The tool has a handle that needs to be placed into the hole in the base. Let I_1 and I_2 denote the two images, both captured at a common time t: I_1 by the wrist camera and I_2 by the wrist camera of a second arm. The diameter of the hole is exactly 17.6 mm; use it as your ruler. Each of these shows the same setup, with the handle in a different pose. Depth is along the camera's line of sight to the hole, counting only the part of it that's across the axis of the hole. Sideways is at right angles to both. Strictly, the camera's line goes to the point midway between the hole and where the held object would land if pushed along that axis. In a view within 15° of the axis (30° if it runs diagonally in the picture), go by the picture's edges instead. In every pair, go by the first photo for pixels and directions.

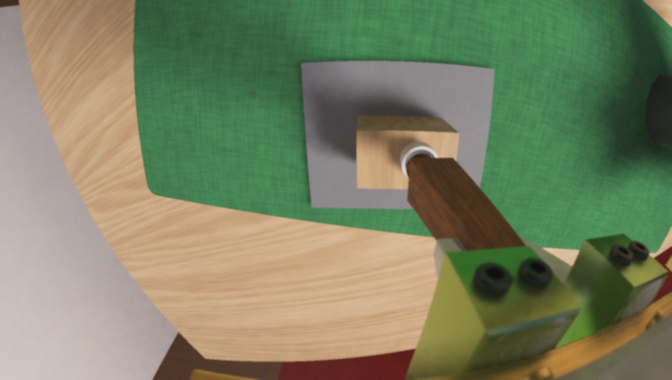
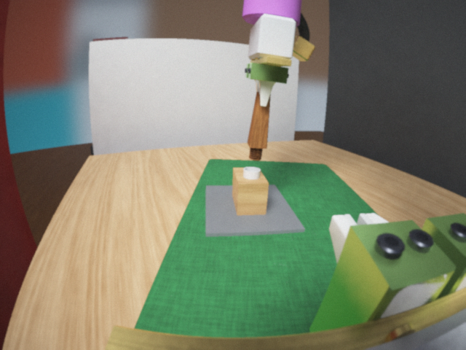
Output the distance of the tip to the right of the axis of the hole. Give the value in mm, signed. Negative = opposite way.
-0.8
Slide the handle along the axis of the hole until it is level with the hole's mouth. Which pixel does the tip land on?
[416, 158]

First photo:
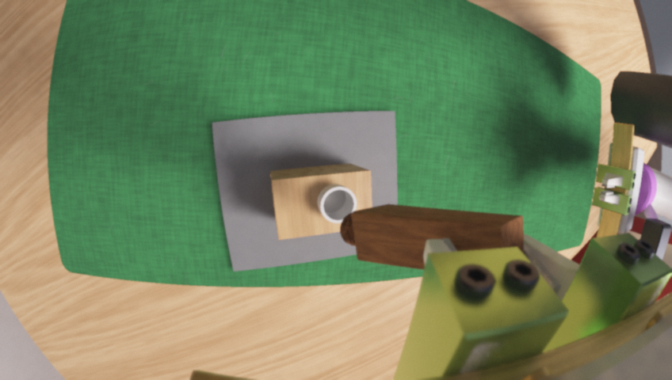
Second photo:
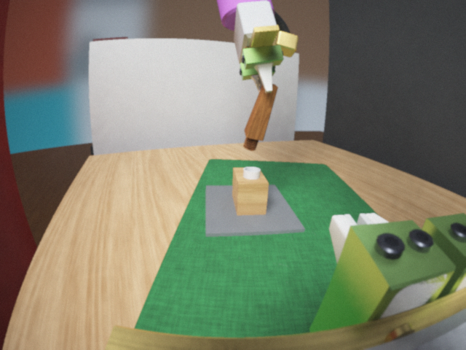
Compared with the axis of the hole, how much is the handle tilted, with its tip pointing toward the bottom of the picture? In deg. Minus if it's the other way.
13
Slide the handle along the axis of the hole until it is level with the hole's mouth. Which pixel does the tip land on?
[338, 213]

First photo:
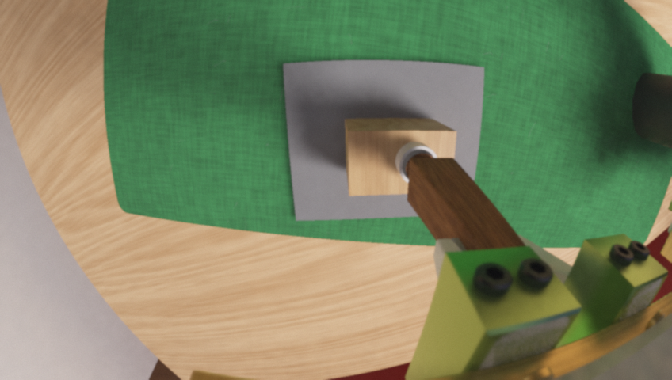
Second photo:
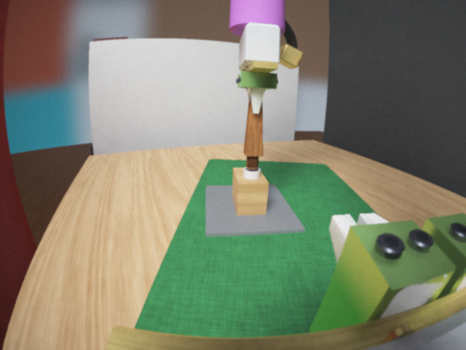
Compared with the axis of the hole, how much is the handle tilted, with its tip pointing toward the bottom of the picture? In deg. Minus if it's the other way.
0
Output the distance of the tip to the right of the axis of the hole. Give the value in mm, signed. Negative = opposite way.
0.0
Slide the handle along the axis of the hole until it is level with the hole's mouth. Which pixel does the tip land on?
[419, 166]

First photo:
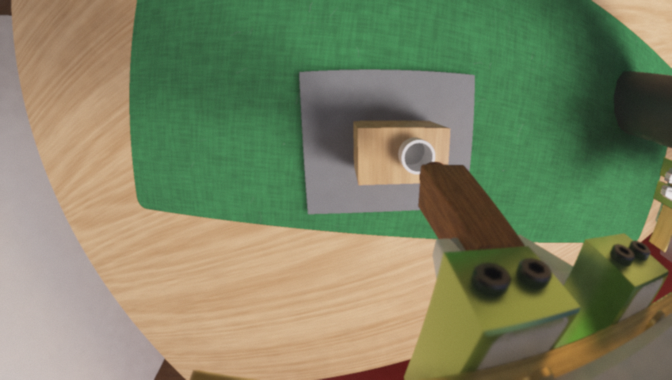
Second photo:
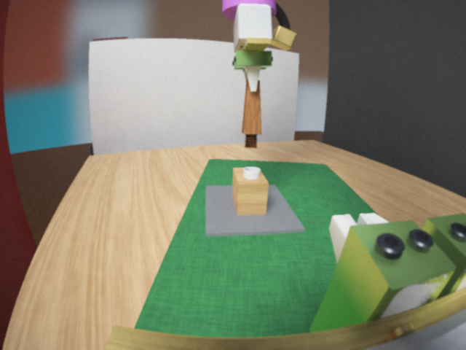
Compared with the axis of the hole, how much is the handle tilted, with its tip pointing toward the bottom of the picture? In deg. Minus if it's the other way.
0
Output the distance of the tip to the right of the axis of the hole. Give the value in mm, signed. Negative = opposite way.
0.4
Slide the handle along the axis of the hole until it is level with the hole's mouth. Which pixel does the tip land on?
[419, 162]

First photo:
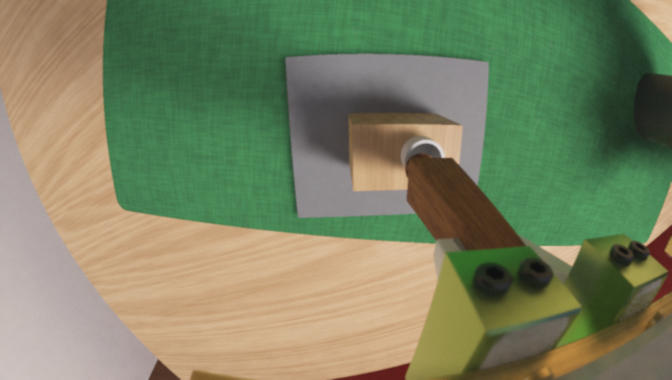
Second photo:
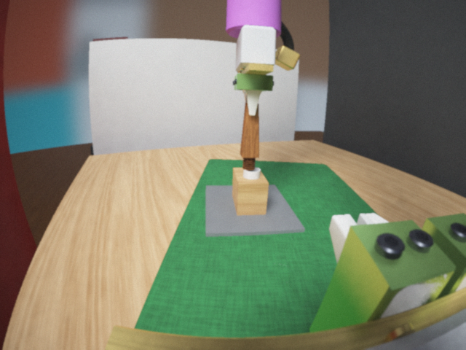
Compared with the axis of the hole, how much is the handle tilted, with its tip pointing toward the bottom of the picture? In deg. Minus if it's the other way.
0
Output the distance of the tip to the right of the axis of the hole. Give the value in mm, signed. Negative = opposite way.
-2.4
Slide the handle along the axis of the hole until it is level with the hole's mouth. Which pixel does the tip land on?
[419, 167]

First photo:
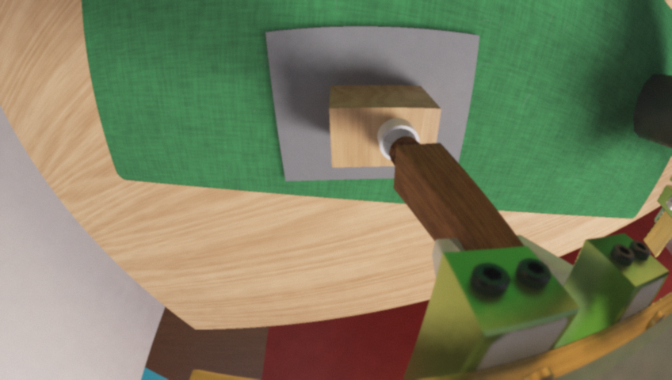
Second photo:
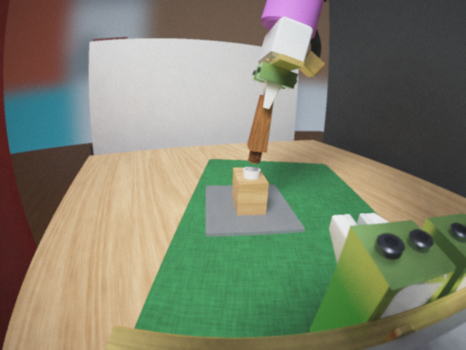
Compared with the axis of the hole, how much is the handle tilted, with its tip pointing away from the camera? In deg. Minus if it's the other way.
2
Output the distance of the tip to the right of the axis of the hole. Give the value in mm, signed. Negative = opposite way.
0.8
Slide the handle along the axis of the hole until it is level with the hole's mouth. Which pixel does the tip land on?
[400, 140]
